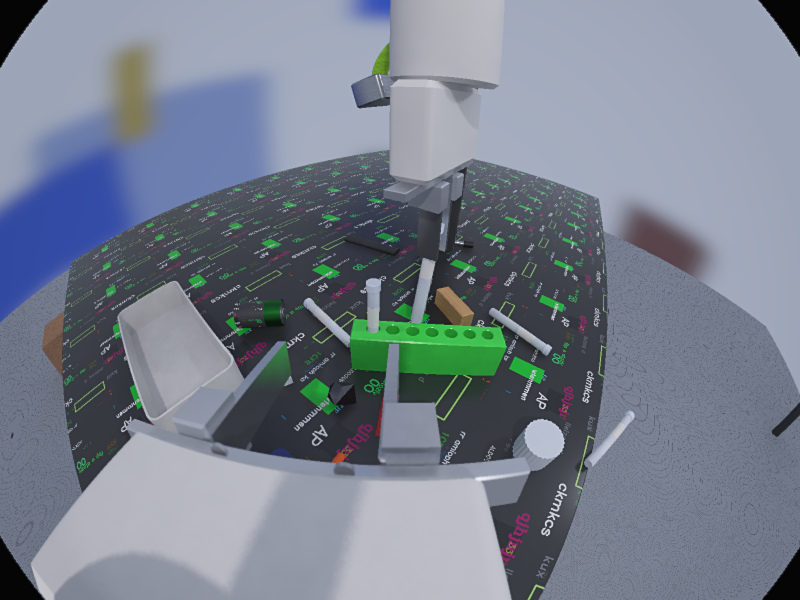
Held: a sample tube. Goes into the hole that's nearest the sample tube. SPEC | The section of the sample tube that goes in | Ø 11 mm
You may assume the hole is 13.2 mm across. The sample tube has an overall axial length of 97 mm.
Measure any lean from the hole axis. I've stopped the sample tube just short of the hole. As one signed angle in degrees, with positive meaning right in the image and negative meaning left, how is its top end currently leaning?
4°
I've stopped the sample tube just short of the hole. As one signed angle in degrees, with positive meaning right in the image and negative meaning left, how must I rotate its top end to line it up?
-4°
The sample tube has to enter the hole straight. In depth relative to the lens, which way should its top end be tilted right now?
Toward the lens
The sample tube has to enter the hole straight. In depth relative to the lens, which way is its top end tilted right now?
Away from the lens
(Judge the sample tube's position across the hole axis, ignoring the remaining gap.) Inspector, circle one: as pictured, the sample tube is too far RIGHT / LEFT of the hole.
Right
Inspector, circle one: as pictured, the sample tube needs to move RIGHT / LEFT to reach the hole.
Left
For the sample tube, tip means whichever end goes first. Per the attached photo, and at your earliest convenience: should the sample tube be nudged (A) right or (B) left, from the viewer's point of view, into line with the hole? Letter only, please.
B
